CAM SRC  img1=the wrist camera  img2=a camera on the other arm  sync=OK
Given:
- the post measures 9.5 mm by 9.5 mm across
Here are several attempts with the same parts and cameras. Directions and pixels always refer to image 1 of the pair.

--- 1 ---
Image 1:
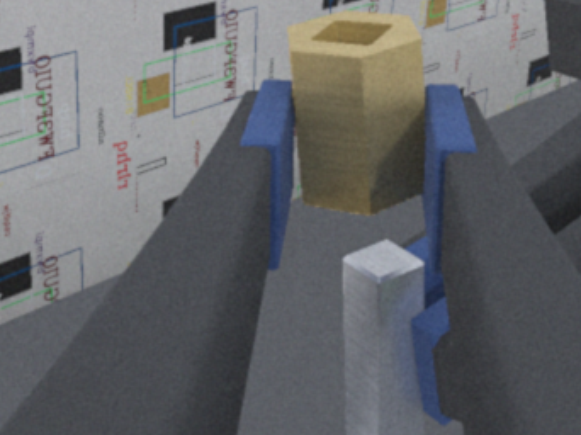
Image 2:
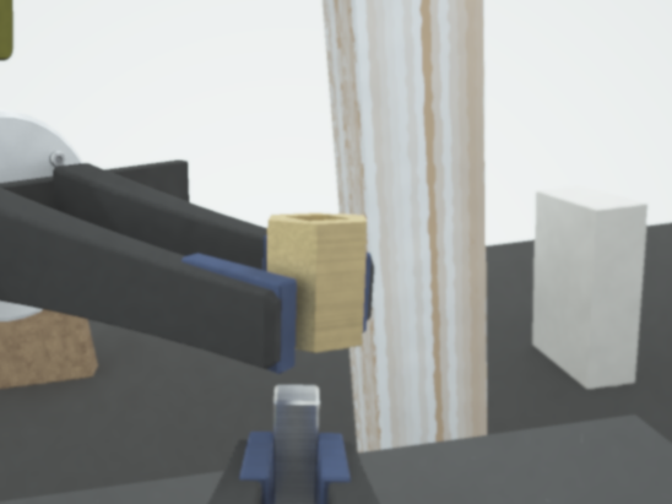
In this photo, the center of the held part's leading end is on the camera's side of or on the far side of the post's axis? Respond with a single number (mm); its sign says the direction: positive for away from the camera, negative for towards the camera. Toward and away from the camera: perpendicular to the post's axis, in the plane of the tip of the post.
2
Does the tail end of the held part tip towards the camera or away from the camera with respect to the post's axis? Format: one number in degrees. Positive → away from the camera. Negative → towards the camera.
-2
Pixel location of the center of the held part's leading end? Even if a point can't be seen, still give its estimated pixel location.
(361, 182)
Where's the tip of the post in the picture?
(383, 257)
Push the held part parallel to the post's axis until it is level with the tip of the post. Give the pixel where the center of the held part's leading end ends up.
(362, 251)

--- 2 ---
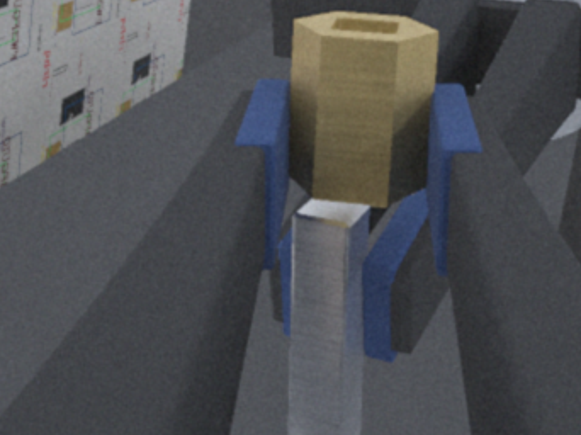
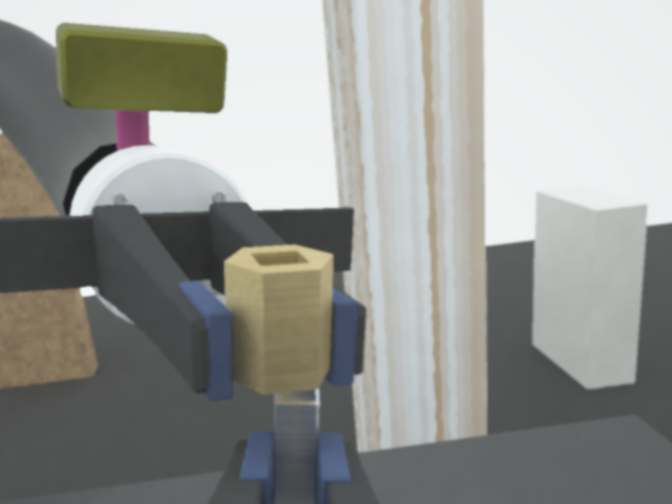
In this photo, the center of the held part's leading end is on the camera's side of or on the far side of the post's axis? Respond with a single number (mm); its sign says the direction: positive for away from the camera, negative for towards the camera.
-1
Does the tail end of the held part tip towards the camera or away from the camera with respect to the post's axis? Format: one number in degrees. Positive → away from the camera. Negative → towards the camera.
2
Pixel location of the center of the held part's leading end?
(355, 182)
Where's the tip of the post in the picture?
(332, 207)
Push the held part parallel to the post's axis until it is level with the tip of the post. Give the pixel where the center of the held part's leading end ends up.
(354, 209)
